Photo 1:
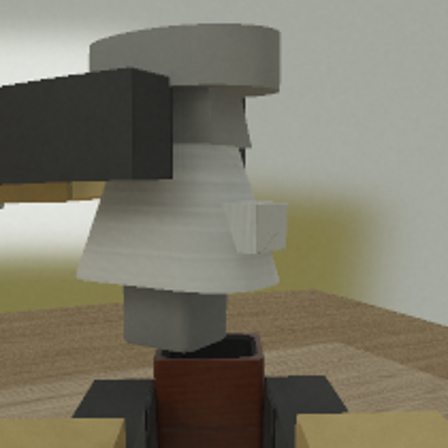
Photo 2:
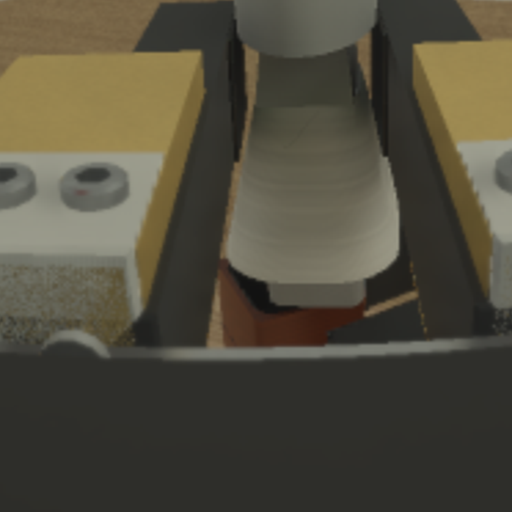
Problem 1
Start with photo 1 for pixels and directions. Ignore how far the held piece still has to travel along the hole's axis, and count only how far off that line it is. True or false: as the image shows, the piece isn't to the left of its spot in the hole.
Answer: False
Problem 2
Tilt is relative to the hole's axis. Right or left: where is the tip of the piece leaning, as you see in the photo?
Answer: left
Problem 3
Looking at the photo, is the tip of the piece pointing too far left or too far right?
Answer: It's pointing too far left.
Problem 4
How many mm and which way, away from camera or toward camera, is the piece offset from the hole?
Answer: 2.7 mm toward the camera.
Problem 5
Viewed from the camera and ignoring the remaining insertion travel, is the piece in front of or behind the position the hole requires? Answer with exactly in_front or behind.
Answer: in_front
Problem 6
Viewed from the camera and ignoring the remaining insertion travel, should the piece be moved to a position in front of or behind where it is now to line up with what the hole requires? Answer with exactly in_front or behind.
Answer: behind
